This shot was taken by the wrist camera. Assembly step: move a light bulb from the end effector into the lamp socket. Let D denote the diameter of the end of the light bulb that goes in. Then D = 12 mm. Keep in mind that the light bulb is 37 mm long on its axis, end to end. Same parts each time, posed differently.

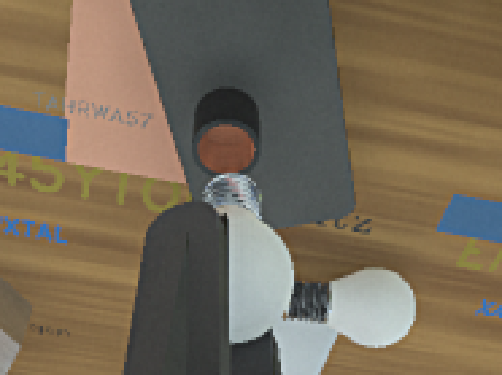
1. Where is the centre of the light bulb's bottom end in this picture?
[232, 197]
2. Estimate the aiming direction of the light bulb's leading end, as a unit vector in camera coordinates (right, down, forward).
[0.03, -0.63, 0.77]

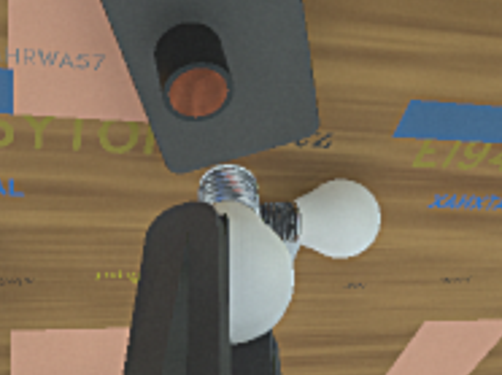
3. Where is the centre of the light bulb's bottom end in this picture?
[228, 186]
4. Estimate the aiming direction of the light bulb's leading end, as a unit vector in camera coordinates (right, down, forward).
[0.00, -0.70, 0.71]

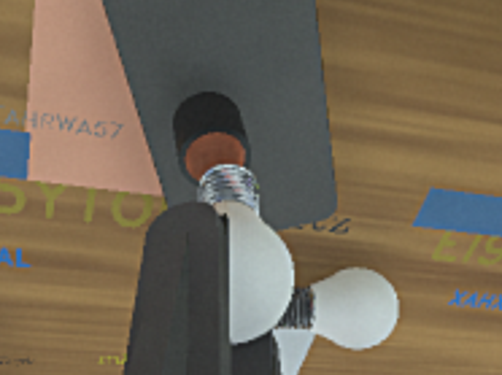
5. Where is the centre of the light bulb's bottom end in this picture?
[228, 186]
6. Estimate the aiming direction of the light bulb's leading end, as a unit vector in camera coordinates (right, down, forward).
[0.00, -0.70, 0.71]

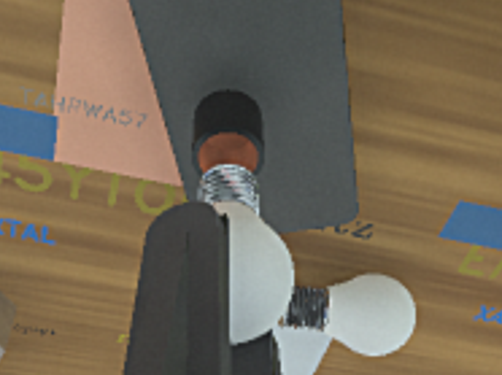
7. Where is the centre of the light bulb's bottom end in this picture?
[228, 186]
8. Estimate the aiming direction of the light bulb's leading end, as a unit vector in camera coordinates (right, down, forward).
[0.00, -0.70, 0.71]

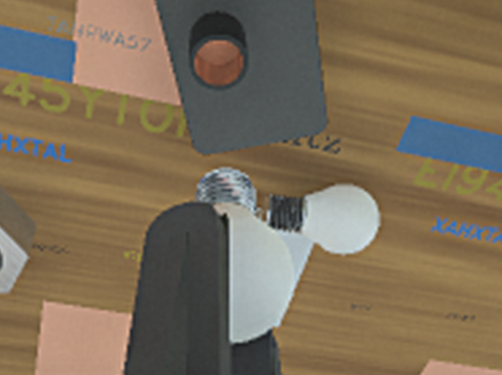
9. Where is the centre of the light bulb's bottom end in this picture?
[225, 191]
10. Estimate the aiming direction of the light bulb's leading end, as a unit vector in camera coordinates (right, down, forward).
[-0.03, -0.67, 0.74]

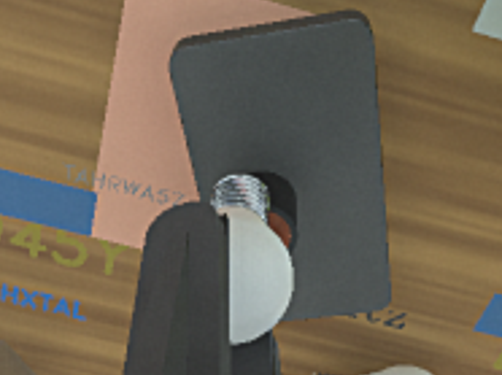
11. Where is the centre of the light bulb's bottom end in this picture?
[241, 198]
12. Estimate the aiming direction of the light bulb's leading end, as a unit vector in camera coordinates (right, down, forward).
[0.10, -0.63, 0.77]

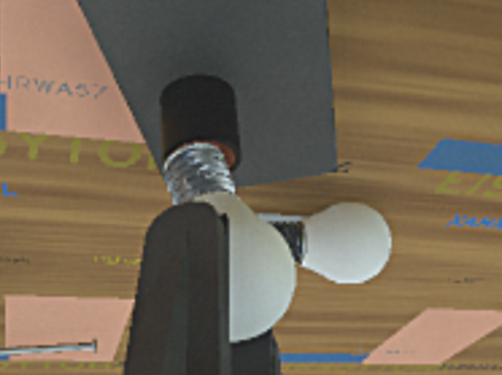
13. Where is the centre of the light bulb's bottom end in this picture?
[192, 162]
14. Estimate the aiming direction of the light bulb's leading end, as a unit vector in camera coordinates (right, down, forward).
[-0.28, -0.84, 0.47]

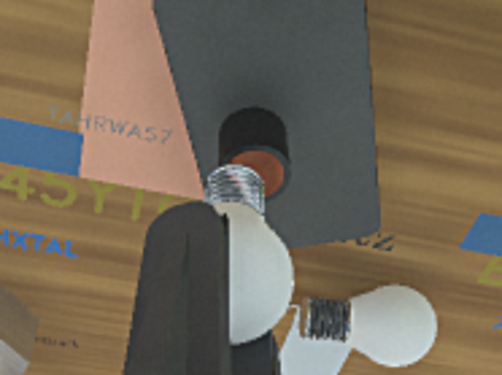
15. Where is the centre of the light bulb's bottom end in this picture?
[234, 187]
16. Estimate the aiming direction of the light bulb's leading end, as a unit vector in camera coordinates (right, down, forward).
[0.05, -0.70, 0.71]
